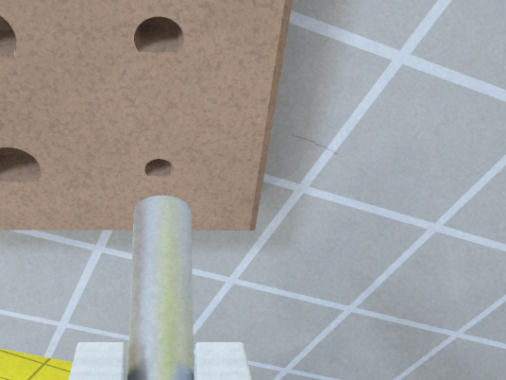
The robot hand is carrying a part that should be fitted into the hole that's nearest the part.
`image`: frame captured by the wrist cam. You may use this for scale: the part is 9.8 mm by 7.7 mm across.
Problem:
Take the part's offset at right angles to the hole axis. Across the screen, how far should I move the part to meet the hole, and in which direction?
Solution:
0.9 mm to the left
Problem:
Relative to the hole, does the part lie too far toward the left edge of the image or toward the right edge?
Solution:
It lies too far toward the right edge.
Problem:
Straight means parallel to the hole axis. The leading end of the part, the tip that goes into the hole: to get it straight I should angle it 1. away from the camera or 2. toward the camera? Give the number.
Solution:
1
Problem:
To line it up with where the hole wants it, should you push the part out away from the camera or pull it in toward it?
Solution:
Pull in
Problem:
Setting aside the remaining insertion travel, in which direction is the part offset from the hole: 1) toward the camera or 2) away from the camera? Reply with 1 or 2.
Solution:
2
